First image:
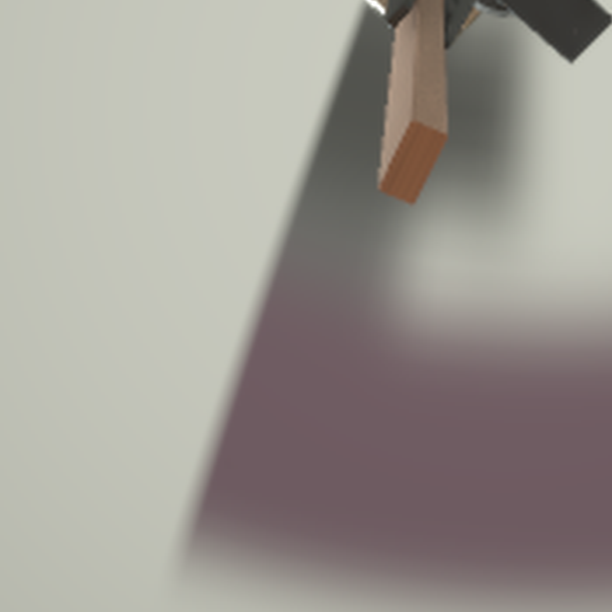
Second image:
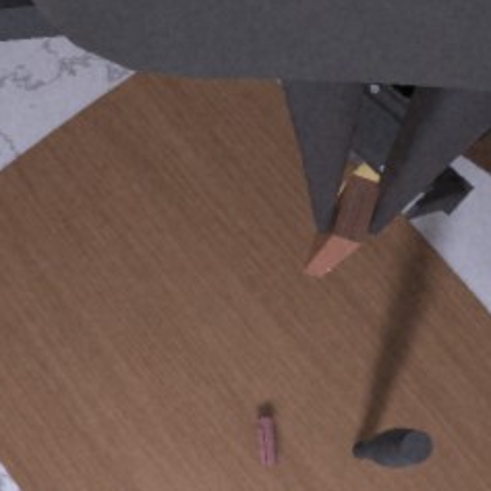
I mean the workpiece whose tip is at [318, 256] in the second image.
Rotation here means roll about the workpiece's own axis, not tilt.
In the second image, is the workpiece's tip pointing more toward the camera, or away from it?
away
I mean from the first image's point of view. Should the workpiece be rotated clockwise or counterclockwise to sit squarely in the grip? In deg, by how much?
16.2 degrees clockwise
